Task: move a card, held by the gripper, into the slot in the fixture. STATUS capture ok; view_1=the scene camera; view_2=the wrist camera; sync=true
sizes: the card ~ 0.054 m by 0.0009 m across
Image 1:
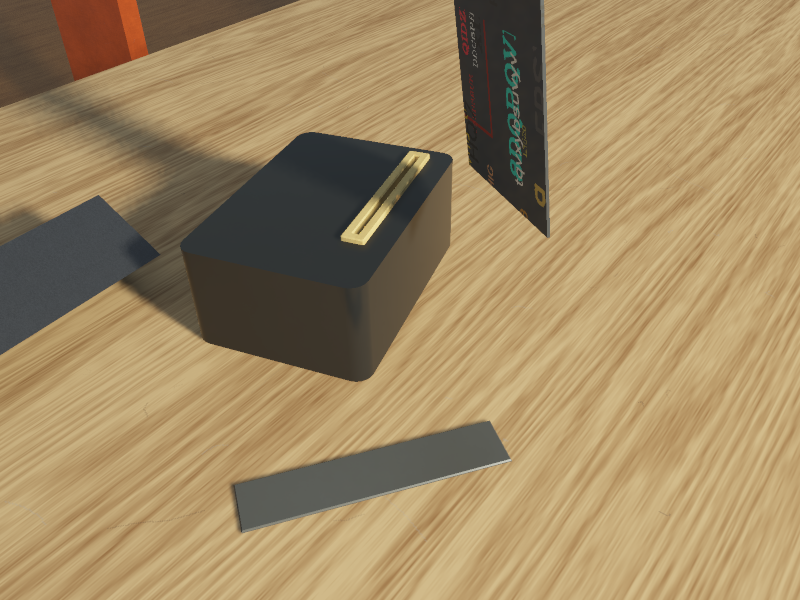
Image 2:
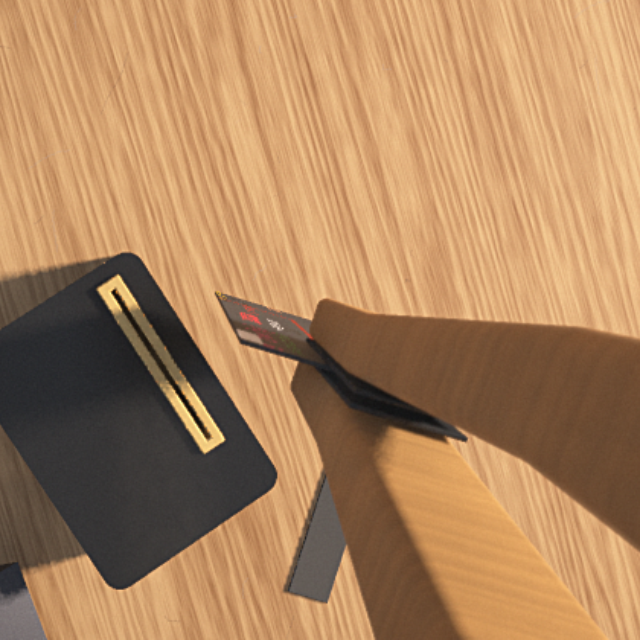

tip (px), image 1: (505, 197)
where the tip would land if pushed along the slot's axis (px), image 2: (291, 316)
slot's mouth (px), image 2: (161, 365)
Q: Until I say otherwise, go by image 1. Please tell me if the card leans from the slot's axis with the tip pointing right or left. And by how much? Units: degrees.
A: 7.1° right
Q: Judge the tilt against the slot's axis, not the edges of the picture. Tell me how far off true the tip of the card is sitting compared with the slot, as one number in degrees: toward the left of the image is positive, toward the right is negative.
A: -7.1°
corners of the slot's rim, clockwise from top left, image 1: (414, 155), (418, 156), (359, 232), (353, 231)
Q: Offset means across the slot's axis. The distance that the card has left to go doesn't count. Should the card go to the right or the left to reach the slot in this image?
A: The left
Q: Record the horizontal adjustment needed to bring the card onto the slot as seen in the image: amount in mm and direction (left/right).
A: 37.3 mm left
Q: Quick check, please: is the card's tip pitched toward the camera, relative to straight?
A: Yes
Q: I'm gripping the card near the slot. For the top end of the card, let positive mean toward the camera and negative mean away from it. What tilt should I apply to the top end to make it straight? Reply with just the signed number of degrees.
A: 2.1
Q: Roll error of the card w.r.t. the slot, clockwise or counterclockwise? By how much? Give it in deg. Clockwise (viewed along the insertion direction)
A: 40.4° counterclockwise
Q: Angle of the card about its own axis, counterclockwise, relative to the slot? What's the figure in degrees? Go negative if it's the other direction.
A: 40.4
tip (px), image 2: (301, 318)
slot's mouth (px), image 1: (388, 191)
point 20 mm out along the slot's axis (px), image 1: (387, 136)
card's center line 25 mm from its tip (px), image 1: (500, 119)
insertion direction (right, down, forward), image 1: [0.02, 0.79, 0.62]
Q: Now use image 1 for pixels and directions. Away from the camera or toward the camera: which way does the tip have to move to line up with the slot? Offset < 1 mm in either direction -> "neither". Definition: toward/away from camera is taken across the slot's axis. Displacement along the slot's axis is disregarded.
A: away
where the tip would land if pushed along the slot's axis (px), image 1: (503, 229)
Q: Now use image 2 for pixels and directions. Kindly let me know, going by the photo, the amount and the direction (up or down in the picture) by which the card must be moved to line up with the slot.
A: Down, 14.7 mm
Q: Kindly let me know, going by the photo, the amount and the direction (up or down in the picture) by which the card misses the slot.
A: Up, 14.7 mm
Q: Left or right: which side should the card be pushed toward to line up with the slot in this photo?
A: left
